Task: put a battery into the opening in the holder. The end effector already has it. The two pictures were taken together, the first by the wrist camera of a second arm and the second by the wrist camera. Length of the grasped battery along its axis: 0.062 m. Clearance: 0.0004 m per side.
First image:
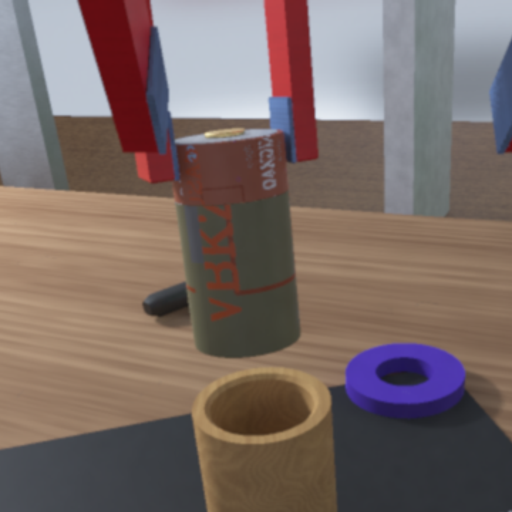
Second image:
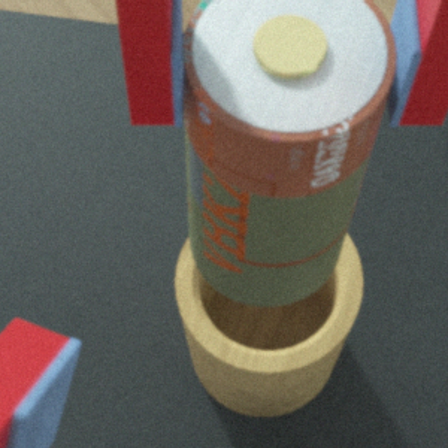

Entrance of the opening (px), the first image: (261, 402)
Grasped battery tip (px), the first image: (247, 339)
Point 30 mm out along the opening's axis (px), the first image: (252, 319)
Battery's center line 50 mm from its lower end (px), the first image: (229, 175)
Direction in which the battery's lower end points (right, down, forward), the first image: [0.10, 0.93, 0.35]
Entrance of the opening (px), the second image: (268, 280)
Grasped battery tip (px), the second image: (265, 237)
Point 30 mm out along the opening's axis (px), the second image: (272, 236)
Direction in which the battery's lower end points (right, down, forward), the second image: [0.00, 0.35, 0.94]
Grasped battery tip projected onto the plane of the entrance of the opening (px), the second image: (263, 270)
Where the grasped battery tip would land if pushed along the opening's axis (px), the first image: (254, 399)
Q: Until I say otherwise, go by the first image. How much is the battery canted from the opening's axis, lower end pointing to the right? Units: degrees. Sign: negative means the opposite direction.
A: 0
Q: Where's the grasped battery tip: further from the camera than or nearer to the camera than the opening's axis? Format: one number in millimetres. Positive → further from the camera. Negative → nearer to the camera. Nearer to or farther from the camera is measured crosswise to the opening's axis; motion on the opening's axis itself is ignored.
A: 2.1
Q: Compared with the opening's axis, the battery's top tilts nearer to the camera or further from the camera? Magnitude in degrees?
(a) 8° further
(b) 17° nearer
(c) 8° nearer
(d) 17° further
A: a
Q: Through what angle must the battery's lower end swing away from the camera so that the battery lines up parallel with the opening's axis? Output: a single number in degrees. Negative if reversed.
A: 8
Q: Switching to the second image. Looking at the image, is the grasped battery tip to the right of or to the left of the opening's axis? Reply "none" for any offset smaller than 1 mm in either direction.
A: Left
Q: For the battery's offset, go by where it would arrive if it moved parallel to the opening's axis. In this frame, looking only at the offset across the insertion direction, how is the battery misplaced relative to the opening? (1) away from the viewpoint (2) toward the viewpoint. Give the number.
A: 1
